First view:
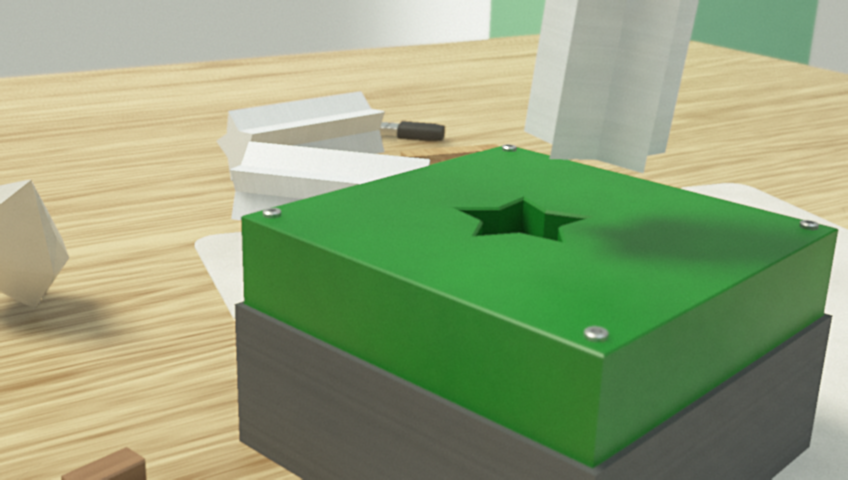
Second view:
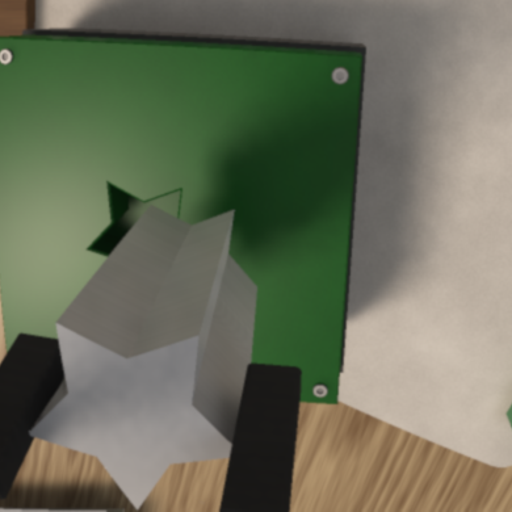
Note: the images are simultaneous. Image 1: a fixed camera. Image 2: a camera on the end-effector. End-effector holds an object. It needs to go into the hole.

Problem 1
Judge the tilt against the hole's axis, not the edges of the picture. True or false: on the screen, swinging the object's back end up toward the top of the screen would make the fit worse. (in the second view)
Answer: True
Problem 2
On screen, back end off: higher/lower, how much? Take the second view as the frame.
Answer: Higher, 2°
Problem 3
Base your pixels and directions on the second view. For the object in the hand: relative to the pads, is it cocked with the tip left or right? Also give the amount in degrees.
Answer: left, 5°
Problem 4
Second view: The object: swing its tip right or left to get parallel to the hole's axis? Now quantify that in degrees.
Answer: right, 5°
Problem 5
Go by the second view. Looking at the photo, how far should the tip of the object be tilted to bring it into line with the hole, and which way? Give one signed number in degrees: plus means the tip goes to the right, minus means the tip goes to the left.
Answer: 5°
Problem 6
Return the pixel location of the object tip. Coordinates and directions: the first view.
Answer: (594, 148)
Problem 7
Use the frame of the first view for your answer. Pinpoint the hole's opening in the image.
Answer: (521, 219)
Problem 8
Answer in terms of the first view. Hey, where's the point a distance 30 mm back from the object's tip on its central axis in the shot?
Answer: (619, 20)
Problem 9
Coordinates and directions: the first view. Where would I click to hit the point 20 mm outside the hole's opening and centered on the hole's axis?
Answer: (526, 141)
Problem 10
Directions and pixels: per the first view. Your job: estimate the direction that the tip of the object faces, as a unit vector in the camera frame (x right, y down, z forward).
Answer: [-0.12, 0.92, 0.37]
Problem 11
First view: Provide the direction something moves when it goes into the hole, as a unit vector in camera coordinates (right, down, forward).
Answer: [-0.03, 0.94, 0.34]
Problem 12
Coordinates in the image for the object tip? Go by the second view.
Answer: (191, 262)
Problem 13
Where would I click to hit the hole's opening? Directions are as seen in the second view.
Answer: (144, 236)
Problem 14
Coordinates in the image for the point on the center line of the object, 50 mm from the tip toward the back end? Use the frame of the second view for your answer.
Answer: (158, 343)
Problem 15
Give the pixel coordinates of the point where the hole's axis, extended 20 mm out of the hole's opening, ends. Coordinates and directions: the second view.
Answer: (122, 259)
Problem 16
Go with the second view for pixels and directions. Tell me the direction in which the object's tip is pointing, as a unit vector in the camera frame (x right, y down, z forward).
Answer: [-0.10, -0.10, 0.99]
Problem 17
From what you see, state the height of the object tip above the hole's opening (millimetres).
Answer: 22 mm
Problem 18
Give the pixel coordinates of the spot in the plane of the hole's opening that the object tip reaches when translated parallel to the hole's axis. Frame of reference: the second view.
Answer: (207, 236)
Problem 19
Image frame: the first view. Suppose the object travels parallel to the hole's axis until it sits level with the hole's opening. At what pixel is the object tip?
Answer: (587, 236)
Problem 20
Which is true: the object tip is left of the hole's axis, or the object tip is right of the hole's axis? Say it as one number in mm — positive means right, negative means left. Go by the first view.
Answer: 16
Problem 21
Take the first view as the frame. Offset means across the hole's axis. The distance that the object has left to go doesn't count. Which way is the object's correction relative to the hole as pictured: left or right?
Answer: Left
